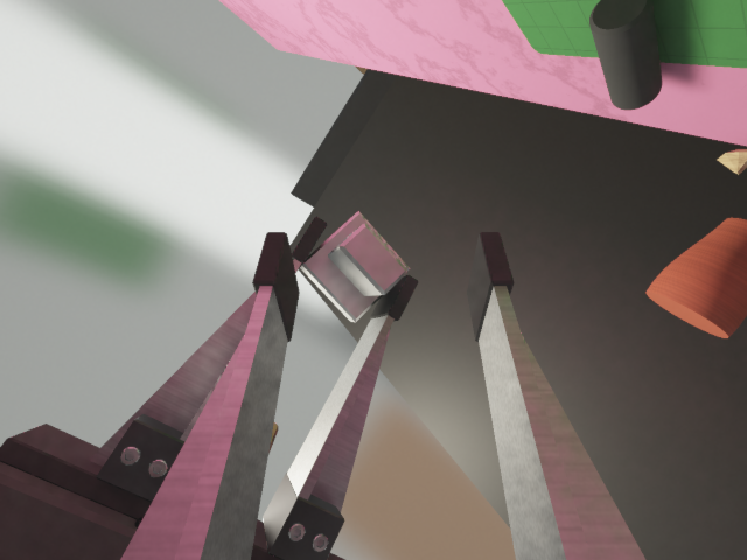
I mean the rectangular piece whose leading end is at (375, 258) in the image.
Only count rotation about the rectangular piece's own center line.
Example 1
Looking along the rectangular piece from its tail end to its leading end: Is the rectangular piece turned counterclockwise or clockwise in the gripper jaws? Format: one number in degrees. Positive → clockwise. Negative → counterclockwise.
-16

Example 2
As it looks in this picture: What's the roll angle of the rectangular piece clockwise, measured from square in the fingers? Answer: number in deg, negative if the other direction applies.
16

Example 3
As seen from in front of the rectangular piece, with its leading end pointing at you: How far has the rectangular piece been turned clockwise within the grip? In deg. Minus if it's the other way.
16
